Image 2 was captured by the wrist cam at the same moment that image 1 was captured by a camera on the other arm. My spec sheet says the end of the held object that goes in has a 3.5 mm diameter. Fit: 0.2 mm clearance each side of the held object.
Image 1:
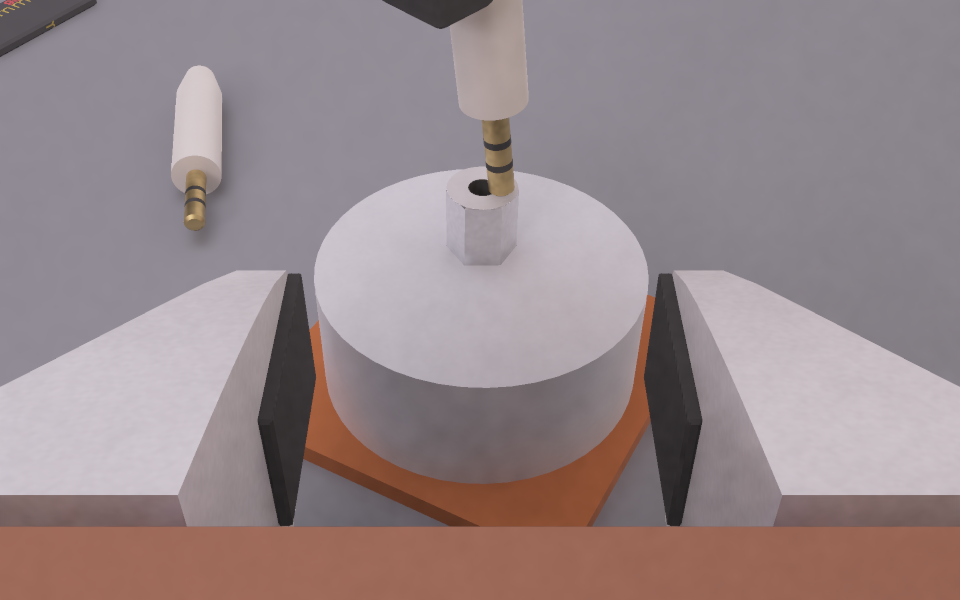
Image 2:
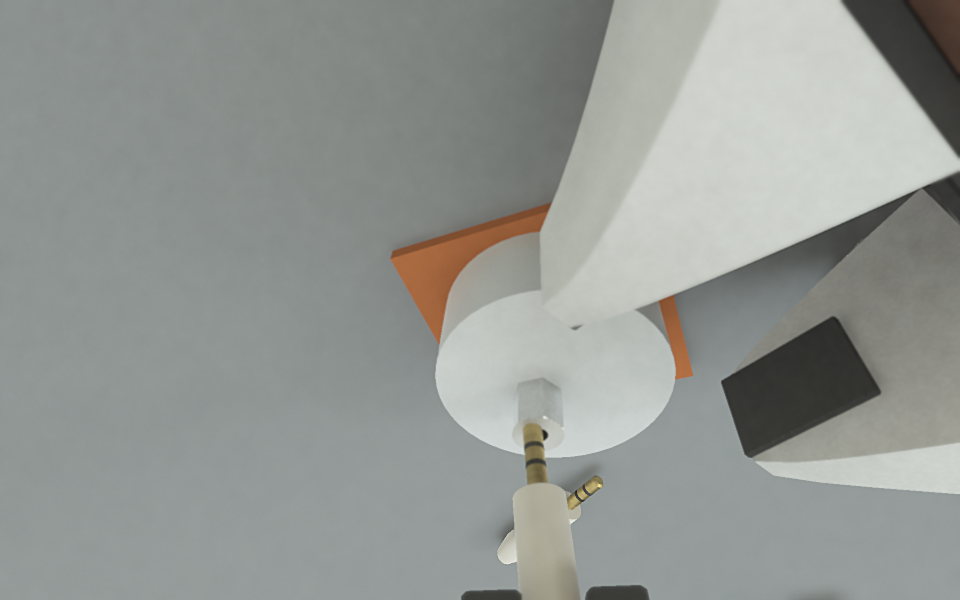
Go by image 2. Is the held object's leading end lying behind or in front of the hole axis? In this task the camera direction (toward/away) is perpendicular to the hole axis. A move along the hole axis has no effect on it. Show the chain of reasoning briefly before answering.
Image 2: leading end at (531, 427), hole at (538, 435)
Image 1: leading end at (501, 190), hole at (482, 187)
Let g be the gap along the axis, d the offset away from image 2's camera, and s the offset to the right in image 2
s ≈ -1.1 mm
In image 2 it looks -1.4 mm out along the axis: 0.77 g + 0.63 d = -1.4
In image 1 it looks 2.6 mm across the axis (right is positive): -0.7 d - 0.71 s = 2.6
Solving: g = 0.3 mm, d = -2.6 mm
Answer: In front
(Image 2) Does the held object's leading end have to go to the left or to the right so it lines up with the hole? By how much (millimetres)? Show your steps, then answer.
Leading end at (531, 427), hole at (538, 435)
Gap along the axis ≈ 0.3 mm
Pushed straight in, it lands at (531, 425)
Its miss has a component of 6.2 px to the left
Scale that way ≈ 5.55 px/mm
Offset = 6.2 / 5.55 = 1.1 mm
Answer: Right, 1.1 mm
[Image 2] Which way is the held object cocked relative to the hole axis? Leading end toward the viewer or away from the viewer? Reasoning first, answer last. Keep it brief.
If it were straight, the held object would be seen about 50° from end-on
It's seen about 53° from end-on
Its tail end leans 53 - 50 = 3° away from the viewer, so its leading end points toward the viewer
Answer: Toward
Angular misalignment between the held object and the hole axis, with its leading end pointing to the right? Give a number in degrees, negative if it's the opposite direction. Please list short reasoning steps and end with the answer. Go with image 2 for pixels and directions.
Leading end at (531, 427)
20 mm back along its center line: (543, 532)
If it were straight, that would be at (532, 529)
The difference has a component of 10.6 px to the right
At about 6.52 px/mm, that's 10.6 / 6.52 = 1.6 mm
Its tail end leans asin(1.6 / 20) = 5° that way, so its leading end points to the left
Answer: -5
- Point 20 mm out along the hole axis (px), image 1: (484, 53)
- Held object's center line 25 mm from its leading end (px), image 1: (486, 19)
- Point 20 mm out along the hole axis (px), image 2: (539, 536)
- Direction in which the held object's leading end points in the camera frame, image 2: [-0.02, -0.66, 0.75]
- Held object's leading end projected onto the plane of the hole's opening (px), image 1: (501, 192)
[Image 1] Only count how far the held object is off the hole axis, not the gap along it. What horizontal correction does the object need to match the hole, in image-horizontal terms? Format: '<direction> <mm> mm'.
left 2.6 mm
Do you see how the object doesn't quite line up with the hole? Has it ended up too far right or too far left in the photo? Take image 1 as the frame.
It's ended up too far right.
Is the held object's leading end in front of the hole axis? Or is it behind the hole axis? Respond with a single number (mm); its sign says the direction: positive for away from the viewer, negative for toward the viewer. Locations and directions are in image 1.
-1.0
